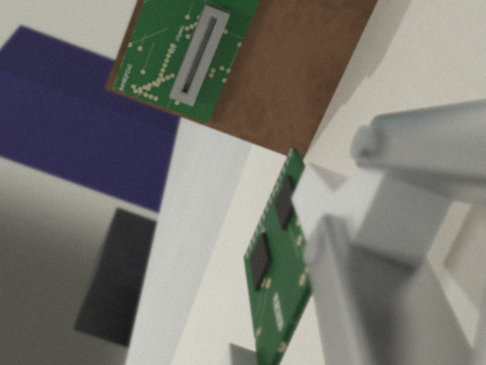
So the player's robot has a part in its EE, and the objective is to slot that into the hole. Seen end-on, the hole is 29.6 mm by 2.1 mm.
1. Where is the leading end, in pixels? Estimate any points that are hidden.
(270, 203)
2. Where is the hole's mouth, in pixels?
(199, 56)
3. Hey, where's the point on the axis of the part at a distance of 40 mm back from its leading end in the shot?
(294, 297)
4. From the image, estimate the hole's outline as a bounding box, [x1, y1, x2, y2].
[181, 18, 217, 94]
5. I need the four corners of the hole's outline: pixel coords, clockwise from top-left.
(211, 18), (217, 20), (187, 94), (181, 92)
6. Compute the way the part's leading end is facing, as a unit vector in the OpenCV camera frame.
[0.00, -0.19, 0.98]
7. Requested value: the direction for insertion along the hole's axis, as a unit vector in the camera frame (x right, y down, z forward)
[0.02, -0.27, 0.96]
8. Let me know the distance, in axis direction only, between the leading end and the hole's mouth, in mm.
89 mm
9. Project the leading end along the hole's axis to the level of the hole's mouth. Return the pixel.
(249, 84)
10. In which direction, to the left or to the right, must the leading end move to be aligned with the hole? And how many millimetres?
Left, 18 mm
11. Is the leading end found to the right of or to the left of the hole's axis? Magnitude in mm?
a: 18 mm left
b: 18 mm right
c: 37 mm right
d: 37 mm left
b
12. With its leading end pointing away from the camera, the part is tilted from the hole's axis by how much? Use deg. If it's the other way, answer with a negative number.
5
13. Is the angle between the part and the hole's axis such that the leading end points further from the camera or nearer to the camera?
Further
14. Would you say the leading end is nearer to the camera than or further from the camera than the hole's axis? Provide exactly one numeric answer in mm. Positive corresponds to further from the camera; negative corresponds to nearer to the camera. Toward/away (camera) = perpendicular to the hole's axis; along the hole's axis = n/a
11
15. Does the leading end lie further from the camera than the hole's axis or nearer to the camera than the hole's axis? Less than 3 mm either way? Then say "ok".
Further
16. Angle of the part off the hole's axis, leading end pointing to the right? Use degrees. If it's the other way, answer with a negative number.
-1
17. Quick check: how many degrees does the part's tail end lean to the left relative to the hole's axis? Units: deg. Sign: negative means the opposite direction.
-1
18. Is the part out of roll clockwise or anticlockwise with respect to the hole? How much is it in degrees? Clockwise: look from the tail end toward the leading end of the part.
0°
